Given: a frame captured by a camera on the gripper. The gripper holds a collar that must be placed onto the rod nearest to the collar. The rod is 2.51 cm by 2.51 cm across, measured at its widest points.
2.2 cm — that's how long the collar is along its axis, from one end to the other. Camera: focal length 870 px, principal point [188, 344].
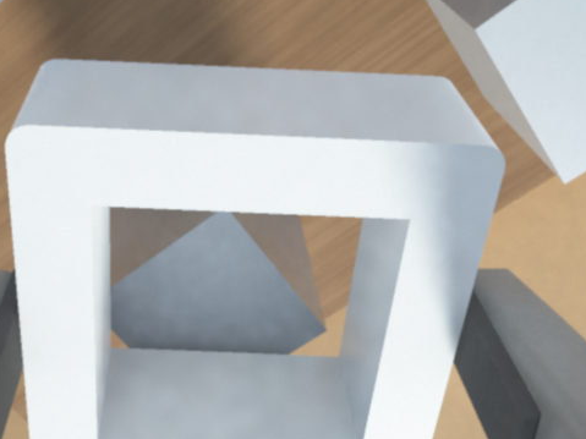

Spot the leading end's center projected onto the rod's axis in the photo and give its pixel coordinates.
[208, 322]
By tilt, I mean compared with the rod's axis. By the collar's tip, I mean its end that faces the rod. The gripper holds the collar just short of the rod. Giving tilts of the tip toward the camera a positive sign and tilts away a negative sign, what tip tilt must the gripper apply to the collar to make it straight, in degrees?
-3°
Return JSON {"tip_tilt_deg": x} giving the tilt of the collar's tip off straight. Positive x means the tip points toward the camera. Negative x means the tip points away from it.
{"tip_tilt_deg": 3}
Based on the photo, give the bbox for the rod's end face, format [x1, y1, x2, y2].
[86, 206, 327, 413]
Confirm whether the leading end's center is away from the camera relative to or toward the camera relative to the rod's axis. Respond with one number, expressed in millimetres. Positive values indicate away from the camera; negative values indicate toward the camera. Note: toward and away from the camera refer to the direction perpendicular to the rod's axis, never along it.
-11.1
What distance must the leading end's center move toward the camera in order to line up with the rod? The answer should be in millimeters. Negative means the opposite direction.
-11.1
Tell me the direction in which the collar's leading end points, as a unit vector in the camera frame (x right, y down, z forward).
[0.01, -0.58, 0.82]
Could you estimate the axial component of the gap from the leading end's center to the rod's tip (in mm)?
1.3 mm
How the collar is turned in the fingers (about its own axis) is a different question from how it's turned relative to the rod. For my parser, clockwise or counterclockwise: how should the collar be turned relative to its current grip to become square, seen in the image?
counterclockwise
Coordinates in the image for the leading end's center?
[233, 252]
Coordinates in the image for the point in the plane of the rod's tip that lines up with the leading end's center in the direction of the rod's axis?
[232, 247]
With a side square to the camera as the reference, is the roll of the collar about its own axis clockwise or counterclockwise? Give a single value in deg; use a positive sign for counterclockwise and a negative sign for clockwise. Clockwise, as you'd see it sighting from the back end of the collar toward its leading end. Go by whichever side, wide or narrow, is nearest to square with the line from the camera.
-7
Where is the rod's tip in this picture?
[207, 317]
